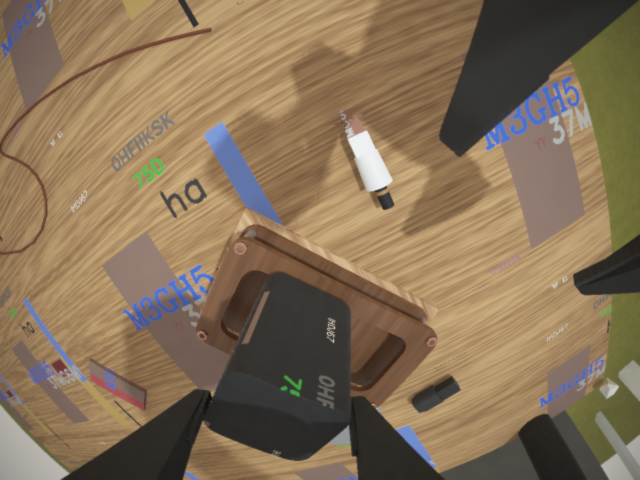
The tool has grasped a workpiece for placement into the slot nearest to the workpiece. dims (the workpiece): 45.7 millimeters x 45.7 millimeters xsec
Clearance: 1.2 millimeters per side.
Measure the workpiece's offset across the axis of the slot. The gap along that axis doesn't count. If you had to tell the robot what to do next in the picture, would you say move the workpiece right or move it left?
I'd say move it left.
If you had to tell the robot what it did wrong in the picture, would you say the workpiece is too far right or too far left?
I'd say it's too far right.
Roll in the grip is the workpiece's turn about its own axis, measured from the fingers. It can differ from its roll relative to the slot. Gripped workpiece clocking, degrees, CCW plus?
-27°
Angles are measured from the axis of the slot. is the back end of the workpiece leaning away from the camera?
yes
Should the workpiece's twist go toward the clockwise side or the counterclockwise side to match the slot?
clockwise
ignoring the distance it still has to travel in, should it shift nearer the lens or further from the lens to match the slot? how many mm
further from the lens, 5 mm
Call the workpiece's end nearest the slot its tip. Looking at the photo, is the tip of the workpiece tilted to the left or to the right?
To the right.
